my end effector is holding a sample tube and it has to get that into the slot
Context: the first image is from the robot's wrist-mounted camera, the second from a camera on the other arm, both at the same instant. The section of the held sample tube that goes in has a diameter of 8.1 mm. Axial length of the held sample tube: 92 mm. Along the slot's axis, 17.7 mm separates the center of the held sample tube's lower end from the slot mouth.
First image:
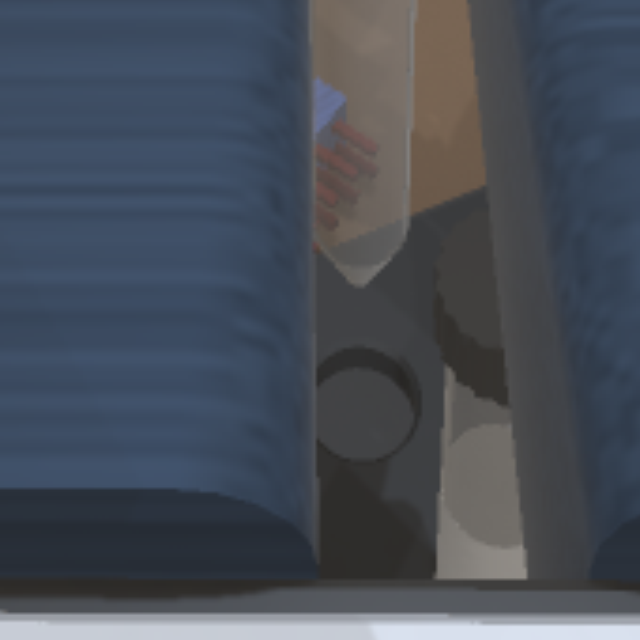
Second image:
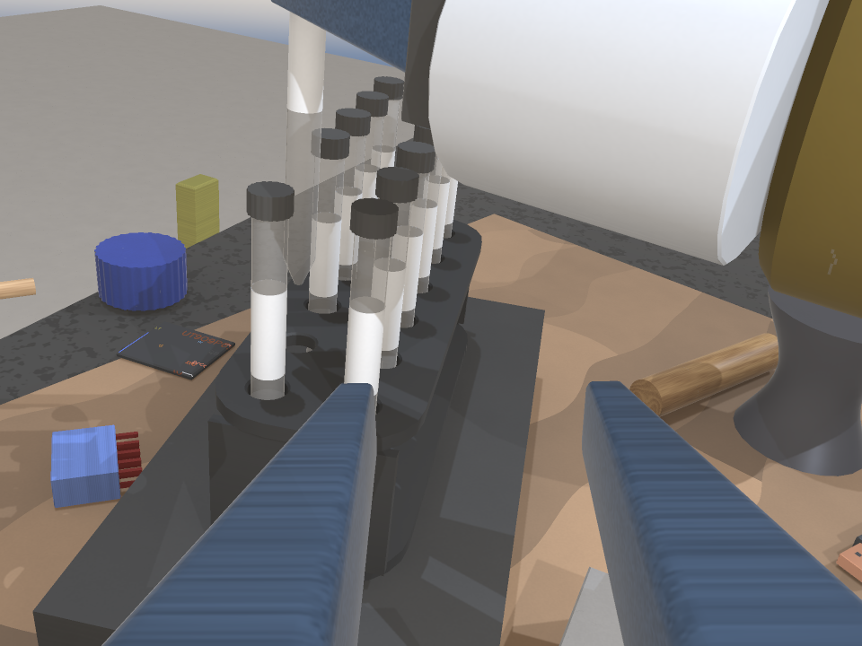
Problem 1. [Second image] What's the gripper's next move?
It's lined up and straight, so guide it straight in.

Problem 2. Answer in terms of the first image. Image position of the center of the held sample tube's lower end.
(358, 274)

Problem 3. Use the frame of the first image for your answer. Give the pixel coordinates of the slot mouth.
(360, 398)

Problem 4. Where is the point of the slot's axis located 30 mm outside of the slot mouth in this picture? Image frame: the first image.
(361, 183)

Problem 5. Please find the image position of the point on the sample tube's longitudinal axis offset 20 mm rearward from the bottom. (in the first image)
(360, 118)

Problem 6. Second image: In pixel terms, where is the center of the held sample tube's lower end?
(298, 283)

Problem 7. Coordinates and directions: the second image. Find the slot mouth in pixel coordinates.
(297, 342)

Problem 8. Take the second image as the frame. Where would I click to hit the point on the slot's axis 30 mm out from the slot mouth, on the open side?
(301, 239)

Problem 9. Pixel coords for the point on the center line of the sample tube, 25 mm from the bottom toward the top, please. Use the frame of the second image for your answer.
(301, 191)

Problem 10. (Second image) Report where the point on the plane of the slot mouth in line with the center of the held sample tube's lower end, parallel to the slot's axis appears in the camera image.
(296, 342)

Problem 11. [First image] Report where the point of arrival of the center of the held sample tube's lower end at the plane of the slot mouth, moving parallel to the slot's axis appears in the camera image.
(357, 396)
